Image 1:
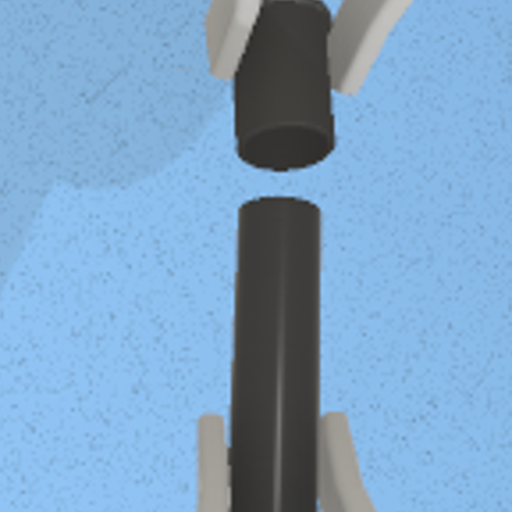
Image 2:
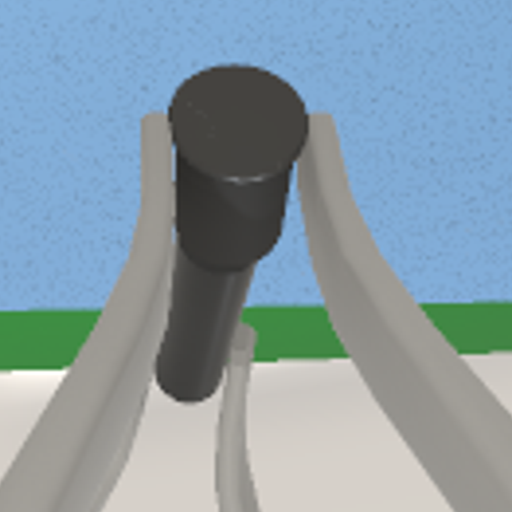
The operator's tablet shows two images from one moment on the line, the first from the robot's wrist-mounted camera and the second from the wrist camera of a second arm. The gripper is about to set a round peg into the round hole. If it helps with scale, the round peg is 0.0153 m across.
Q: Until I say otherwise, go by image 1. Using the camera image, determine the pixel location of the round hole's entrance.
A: (285, 149)

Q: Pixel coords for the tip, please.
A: (279, 213)

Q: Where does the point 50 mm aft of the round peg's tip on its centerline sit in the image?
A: (272, 489)

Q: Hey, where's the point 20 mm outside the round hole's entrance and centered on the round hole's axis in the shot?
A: (292, 248)

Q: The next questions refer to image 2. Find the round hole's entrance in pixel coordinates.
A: (228, 218)

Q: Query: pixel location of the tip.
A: (220, 234)

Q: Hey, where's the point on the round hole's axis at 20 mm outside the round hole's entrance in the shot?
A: (222, 280)

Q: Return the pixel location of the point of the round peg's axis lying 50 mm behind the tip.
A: (192, 350)

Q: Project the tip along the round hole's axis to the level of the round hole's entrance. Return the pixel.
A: (223, 198)

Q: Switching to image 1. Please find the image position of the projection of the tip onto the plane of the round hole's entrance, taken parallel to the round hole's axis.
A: (275, 158)

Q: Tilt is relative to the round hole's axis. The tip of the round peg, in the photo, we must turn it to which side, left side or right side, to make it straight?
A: left

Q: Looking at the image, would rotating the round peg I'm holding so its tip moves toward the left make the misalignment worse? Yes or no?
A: No

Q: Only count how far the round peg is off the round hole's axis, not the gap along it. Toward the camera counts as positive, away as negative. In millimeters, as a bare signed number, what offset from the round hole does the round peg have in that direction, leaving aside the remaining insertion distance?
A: -3.5

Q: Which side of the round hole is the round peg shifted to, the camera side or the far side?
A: The far side, 3.5 mm.

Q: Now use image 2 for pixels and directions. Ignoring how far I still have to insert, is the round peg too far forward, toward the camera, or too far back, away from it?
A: It's too far back.

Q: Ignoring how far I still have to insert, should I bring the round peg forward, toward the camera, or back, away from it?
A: I should bring it forward.
